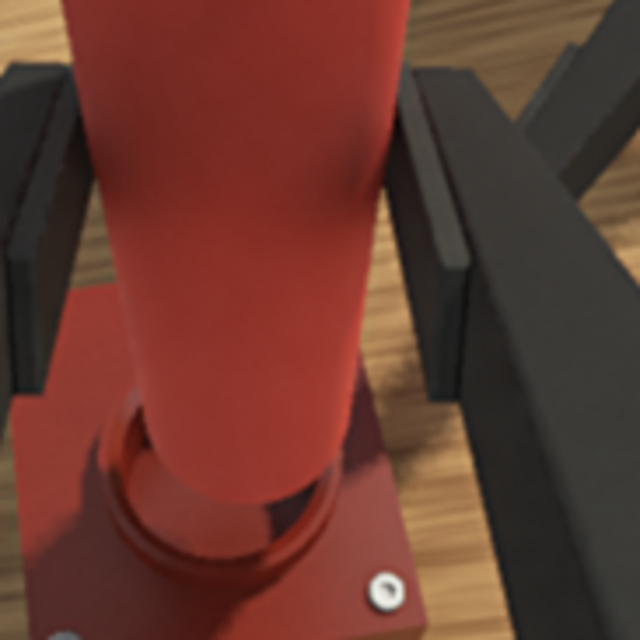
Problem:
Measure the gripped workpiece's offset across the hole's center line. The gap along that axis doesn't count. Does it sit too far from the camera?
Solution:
No.
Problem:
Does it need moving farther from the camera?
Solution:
Yes.
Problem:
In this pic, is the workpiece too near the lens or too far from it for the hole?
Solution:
Too near
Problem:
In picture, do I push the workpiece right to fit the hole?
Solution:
No
